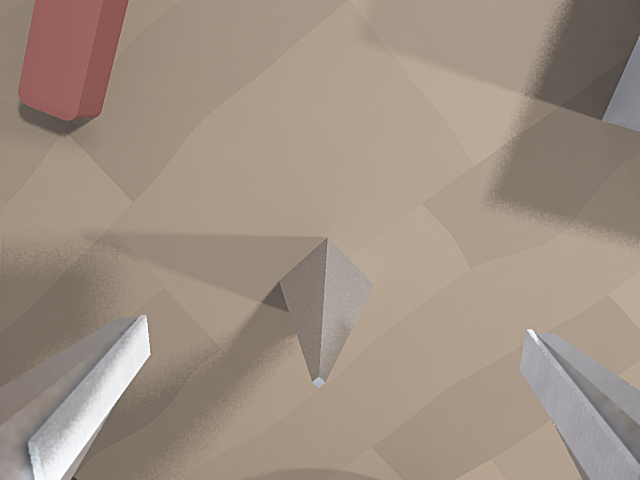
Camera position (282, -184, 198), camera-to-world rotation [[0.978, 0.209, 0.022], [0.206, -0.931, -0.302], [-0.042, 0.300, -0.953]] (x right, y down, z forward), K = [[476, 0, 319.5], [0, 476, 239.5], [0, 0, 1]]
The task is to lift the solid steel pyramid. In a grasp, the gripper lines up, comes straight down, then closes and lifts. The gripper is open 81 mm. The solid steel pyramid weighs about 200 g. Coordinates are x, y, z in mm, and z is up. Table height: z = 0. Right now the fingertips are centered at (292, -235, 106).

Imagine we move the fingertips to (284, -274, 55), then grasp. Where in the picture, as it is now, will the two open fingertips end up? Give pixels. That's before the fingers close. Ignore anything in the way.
(169, 358) and (406, 367)

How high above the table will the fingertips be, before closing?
55 mm

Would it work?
No

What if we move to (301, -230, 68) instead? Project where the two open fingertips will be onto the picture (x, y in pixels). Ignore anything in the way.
(230, 261) and (512, 271)

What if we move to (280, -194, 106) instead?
(107, 136) and (532, 147)

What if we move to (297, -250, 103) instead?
(170, 389) and (517, 403)

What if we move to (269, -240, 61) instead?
(127, 263) and (388, 272)

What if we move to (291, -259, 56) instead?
(196, 323) and (440, 333)
